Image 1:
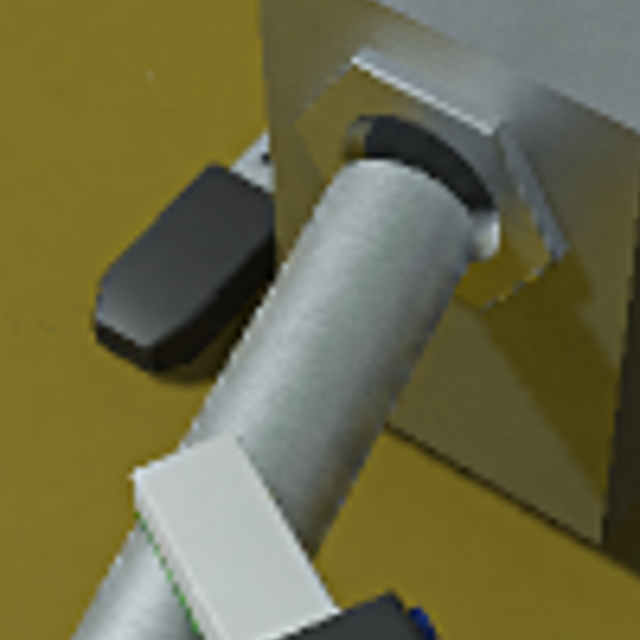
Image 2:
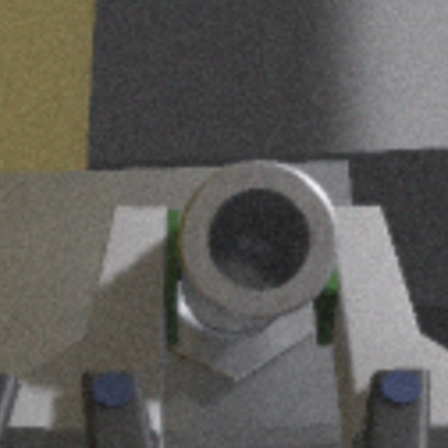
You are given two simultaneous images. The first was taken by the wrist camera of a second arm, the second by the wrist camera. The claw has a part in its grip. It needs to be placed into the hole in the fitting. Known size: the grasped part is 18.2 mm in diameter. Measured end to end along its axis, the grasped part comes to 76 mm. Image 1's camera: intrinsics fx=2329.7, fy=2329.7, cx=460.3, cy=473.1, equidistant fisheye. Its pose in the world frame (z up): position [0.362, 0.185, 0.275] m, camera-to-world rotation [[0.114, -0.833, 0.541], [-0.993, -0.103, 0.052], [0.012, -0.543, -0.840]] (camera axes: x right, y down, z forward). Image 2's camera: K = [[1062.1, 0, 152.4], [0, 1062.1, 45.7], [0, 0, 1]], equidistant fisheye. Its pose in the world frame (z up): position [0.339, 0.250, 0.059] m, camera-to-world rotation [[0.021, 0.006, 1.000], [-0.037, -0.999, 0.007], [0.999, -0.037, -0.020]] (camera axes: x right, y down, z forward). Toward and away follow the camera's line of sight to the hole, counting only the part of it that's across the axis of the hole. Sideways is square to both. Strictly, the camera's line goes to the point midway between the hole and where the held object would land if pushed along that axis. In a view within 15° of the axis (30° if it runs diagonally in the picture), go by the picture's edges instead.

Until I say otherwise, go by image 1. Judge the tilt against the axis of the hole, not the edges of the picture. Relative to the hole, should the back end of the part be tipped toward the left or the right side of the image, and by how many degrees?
Toward the left side, 11 degrees

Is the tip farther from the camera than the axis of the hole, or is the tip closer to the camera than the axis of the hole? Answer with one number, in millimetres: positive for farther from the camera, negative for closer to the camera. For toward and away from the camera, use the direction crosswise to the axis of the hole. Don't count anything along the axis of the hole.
-0.4
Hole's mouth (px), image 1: (420, 189)
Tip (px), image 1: (404, 216)
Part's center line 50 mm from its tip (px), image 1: (214, 564)
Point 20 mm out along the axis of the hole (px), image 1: (317, 303)
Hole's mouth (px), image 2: (230, 282)
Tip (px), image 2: (232, 280)
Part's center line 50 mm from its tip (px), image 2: (246, 258)
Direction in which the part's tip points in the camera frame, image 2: [0.03, 0.28, 0.96]
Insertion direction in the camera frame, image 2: [0.04, 0.47, 0.88]
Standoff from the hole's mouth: 4.4 mm
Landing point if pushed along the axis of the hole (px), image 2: (231, 287)
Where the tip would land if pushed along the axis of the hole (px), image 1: (426, 192)

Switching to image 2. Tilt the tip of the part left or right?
Right

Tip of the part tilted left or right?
Left
